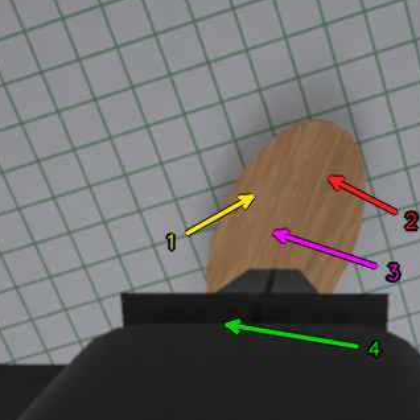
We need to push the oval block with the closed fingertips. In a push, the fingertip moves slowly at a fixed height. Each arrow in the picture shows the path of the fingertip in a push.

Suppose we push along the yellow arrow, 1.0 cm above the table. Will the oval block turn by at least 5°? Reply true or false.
true
